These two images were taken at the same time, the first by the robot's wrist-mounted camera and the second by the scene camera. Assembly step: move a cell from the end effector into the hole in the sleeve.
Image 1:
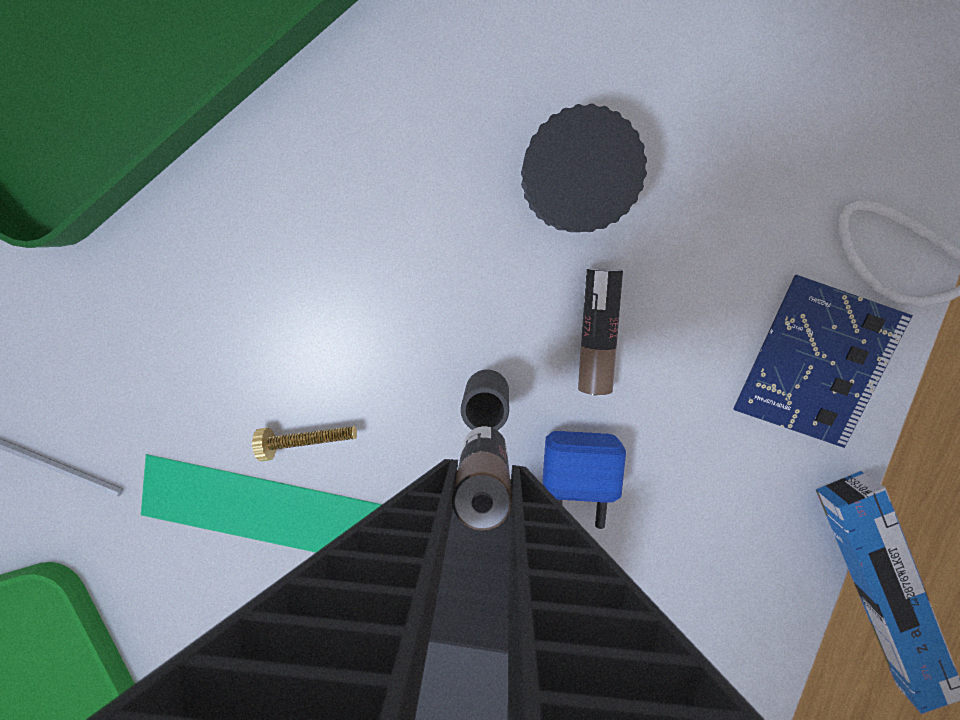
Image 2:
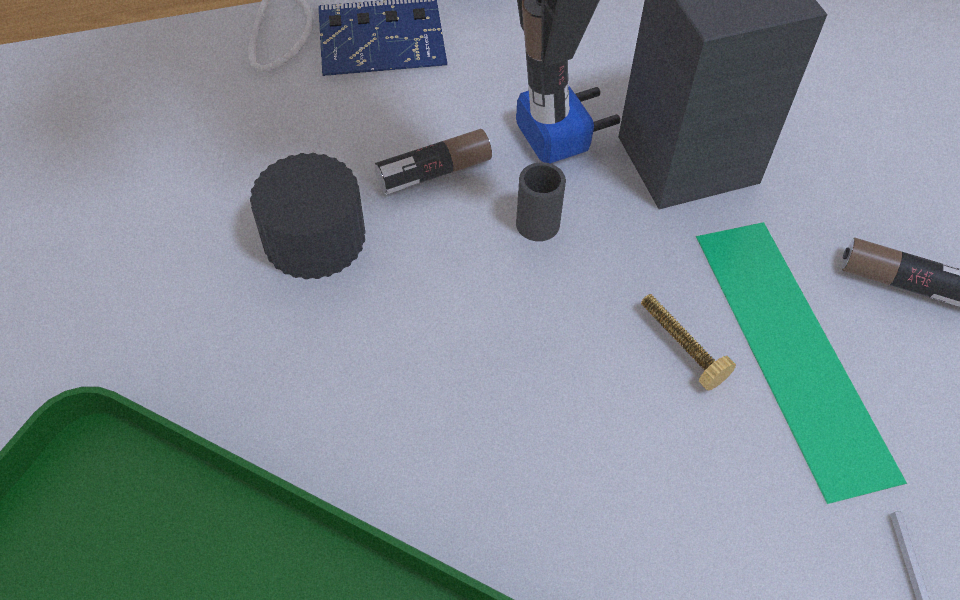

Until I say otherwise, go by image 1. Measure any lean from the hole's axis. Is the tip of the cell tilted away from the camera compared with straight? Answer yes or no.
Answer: yes

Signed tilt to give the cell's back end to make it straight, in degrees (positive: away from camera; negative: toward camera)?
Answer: +7°

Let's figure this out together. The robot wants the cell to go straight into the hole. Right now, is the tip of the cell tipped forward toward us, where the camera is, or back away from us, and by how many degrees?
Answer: Back away from us, 7 degrees.

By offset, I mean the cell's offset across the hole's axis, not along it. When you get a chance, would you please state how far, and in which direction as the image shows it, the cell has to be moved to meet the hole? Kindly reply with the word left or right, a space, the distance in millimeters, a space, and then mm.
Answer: left 1.3 mm

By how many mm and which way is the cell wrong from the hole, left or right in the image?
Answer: 1.3 mm right

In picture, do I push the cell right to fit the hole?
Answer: No

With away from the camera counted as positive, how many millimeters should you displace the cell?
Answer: -0.8 mm

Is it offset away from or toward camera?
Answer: Away
